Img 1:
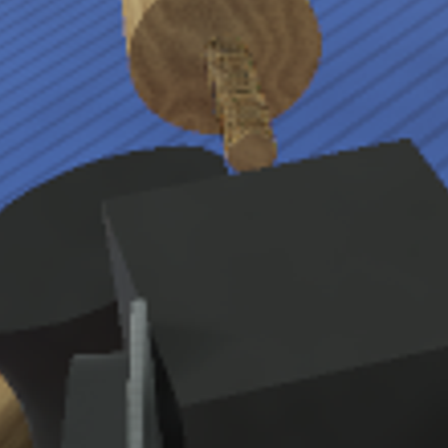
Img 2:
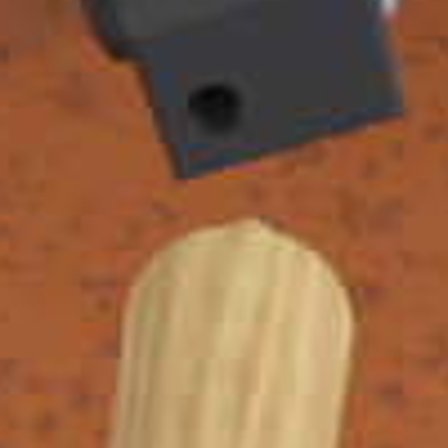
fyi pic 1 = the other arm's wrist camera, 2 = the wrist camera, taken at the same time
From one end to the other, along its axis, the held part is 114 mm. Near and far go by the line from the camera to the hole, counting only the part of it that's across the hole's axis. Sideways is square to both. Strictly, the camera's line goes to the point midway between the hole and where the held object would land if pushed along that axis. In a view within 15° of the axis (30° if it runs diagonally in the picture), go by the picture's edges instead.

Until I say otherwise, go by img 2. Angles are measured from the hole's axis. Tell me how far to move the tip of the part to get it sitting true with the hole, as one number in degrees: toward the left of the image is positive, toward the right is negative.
7°

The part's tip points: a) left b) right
b

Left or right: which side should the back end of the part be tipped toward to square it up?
Right

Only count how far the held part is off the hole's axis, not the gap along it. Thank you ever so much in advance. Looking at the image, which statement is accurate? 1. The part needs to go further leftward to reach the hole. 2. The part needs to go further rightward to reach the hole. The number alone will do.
1

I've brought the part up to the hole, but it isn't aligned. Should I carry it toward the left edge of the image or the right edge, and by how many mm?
The left edge, 1.7 mm

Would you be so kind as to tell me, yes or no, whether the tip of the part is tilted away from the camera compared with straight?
Yes

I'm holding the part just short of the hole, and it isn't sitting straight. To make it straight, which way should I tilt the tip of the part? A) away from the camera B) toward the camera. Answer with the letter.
B

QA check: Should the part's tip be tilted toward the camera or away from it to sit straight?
The tip should be tilted 9° toward the camera.
